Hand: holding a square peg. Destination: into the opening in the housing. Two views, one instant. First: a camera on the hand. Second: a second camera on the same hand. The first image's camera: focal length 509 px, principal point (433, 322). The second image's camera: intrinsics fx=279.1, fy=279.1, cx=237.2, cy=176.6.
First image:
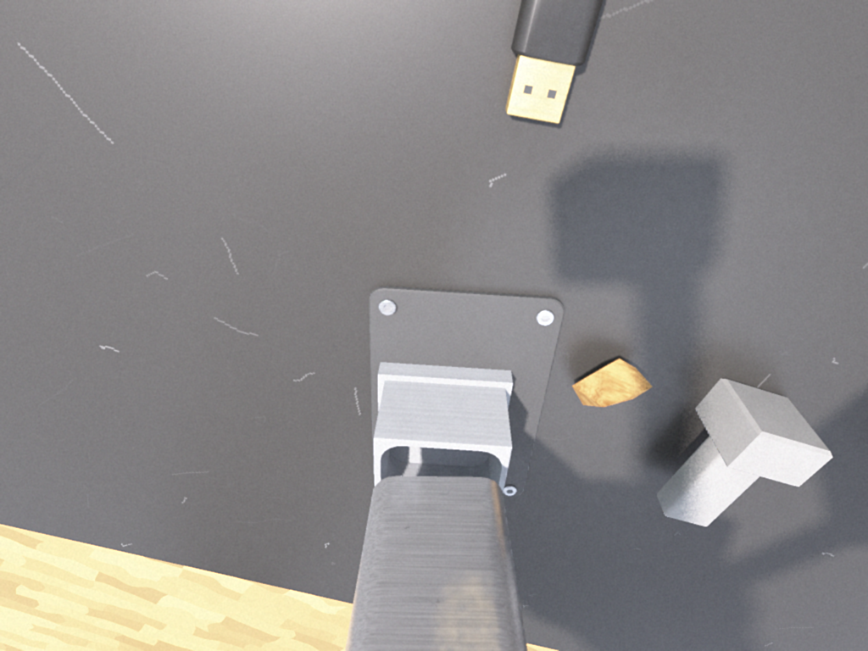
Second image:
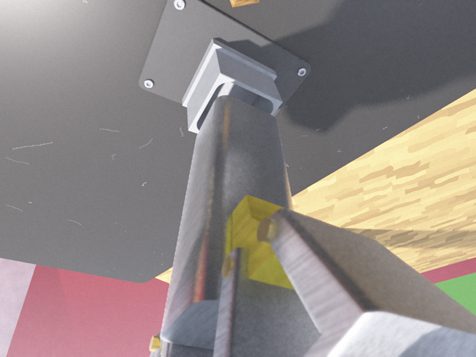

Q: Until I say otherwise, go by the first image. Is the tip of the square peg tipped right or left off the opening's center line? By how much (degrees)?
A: 1 deg left
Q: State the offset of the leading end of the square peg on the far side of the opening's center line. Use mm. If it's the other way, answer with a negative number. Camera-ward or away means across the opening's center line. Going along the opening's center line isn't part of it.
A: -1.5
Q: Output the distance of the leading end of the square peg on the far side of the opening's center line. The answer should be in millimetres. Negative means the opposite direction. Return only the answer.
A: -1.5
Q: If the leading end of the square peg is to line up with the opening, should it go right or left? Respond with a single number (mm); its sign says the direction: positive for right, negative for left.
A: 0.0
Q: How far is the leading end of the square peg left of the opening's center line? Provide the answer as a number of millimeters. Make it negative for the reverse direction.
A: 0.0
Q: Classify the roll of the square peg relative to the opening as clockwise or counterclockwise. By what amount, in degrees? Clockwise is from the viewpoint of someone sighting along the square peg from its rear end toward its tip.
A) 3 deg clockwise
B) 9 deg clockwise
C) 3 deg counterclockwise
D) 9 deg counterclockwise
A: C
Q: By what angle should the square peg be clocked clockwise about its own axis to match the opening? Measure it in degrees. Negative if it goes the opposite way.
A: 3
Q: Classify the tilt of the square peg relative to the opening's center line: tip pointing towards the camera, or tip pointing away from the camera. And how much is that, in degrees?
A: 10 deg away
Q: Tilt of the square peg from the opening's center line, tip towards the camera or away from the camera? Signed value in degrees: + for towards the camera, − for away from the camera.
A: -10
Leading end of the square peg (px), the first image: (437, 527)
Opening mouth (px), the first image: (438, 488)
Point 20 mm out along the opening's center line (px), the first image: (436, 554)
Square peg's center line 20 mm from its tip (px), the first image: (436, 595)
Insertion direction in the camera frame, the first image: [0.04, -0.55, 0.83]
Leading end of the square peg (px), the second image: (236, 132)
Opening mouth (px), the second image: (234, 116)
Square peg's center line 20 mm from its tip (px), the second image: (235, 158)
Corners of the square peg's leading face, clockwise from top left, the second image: (219, 90), (282, 120), (249, 166), (192, 144)
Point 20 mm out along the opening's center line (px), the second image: (240, 142)
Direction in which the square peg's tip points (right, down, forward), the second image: [0.00, -0.69, 0.72]
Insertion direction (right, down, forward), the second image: [-0.15, -0.76, 0.64]
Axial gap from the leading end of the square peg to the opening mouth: 13.3 mm
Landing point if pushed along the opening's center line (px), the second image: (232, 116)
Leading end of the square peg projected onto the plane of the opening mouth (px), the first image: (439, 485)
